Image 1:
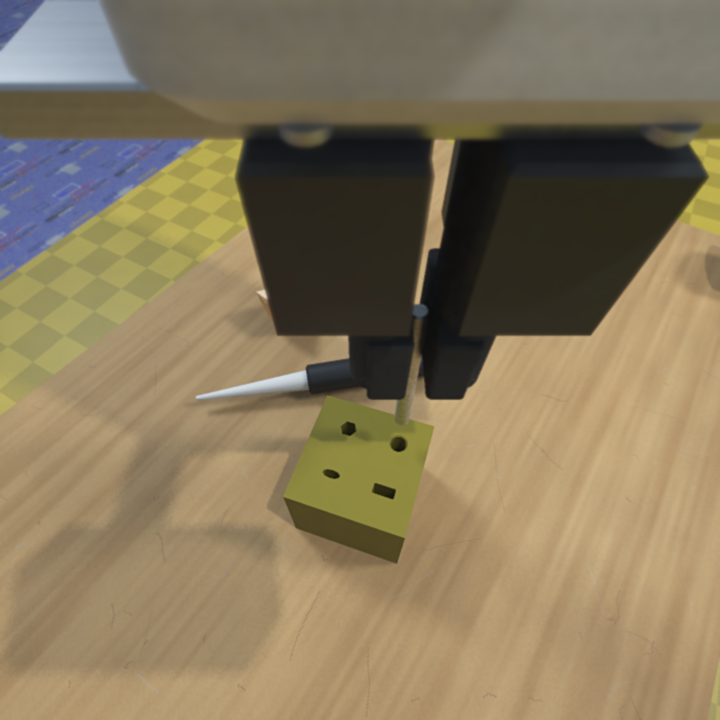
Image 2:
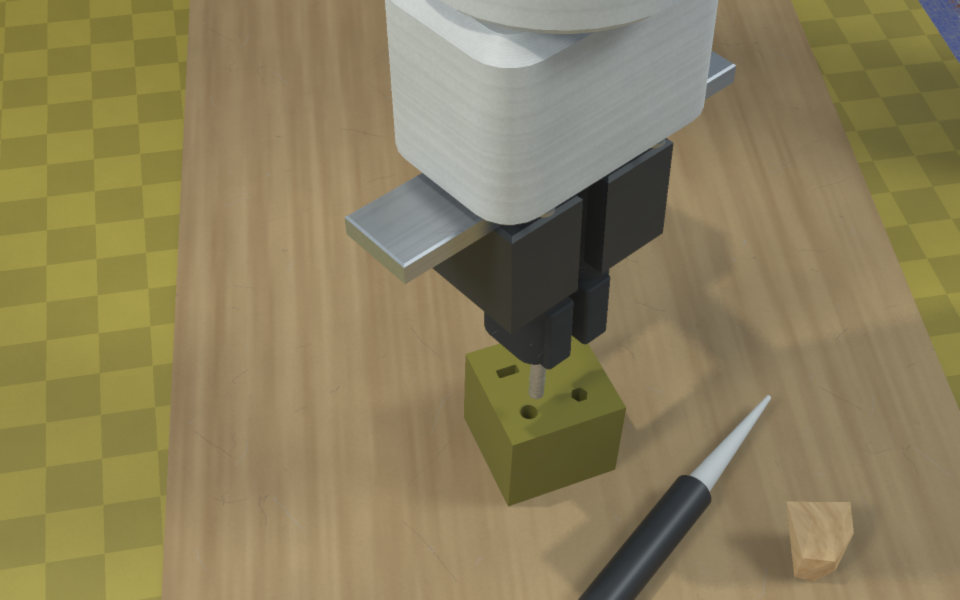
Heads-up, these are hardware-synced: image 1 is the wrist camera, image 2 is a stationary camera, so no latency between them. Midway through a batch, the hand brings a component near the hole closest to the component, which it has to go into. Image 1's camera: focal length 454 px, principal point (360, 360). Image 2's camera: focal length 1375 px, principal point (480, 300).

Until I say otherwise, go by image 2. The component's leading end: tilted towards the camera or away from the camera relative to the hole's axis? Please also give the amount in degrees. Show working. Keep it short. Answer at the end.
Leading end at (536, 394)
10 mm back along its center line: (538, 372)
If it were straight, that would be at (538, 372)
The difference has a component of 0.0 px towards the camera
At about 2.91 px/mm, that's 0.0 / 2.91 = 0.0 mm
Its top leans asin(0.0 / 10) = 0° that way
Answer: 0 degrees
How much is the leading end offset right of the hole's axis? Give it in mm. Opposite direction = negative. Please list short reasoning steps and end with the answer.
Leading end at (536, 394), hole at (529, 411)
Gap along the axis ≈ 10.8 mm
Pushed straight in, it lands at (533, 416)
Its miss has a component of 5.4 px right
Scale that way ≈ 3.53 px/mm
Offset = 5.4 / 3.53 = 1.5 mm
Answer: 1.5
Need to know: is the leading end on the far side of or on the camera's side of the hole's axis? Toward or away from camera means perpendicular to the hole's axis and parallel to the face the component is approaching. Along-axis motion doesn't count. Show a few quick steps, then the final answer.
Image 2: leading end at (536, 394), hole at (529, 411)
Image 1: leading end at (401, 419), hole at (398, 443)
Let g be the gap along the axis, d the offset away from image 2's camera, and s the offset to the right in image 2
s ≈ 1.5 mm
In image 2 it looks 4.9 mm out along the axis: 0.59 g + 0.81 d = 4.9
In image 1 it looks 6.8 mm out along the axis: 0.43 g - 0.74 d + 0.52 s = 6.8
Solving: g = 10.8 mm, d = -1.8 mm
Answer: camera's side
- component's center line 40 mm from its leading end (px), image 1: (416, 330)
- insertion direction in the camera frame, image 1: [0.00, 0.58, 0.81]
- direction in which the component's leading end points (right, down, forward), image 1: [0.00, 0.58, 0.81]
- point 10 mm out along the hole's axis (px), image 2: (530, 389)
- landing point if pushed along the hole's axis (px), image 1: (399, 436)
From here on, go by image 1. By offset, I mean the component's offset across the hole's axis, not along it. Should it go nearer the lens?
Yes
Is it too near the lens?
No
